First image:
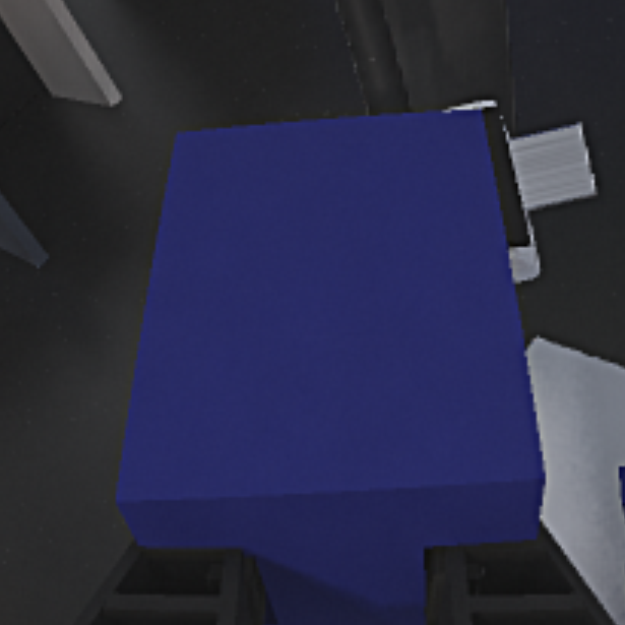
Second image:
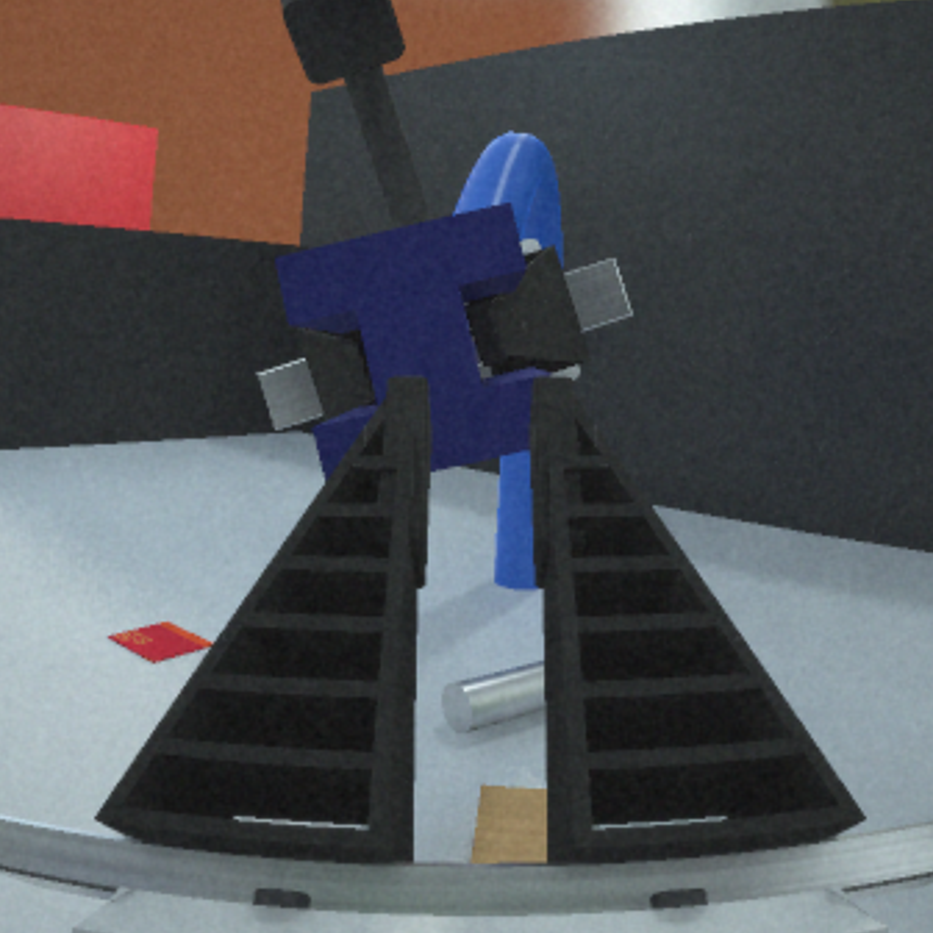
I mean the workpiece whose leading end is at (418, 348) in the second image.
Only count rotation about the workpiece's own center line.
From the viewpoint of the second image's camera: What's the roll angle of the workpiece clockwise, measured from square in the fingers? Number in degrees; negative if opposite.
5.0
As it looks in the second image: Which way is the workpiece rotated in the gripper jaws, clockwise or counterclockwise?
Clockwise
